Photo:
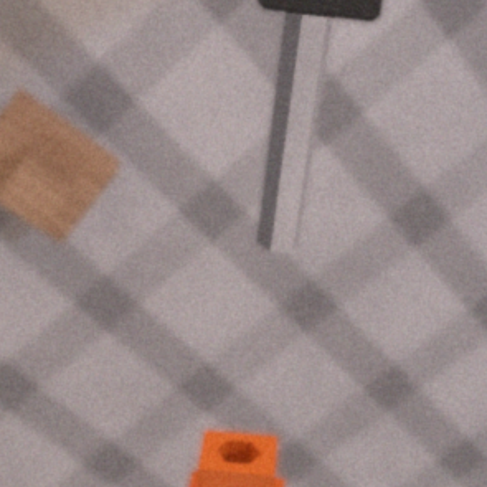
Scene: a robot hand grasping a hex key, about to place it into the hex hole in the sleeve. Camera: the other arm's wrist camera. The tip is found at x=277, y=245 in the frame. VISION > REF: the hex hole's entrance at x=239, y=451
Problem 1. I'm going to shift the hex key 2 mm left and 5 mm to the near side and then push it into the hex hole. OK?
Not yet. Tilt the hex key's tail end 2.6° left and 4.4° to the far side, pivoting on its tip. Turn it 13.5° clockwise, as seen from its tail end. Then make that move, and slide it straight in.
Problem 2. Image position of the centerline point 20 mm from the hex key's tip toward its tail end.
x=303, y=59
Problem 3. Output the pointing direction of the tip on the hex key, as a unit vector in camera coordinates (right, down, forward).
[-0.15, 0.81, 0.57]
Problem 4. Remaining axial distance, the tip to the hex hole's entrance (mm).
24 mm
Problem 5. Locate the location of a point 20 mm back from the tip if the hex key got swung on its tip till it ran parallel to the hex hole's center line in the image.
x=294, y=54
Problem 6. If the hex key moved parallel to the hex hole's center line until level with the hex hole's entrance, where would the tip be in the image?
x=261, y=427
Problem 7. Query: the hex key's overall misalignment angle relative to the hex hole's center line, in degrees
5.1°
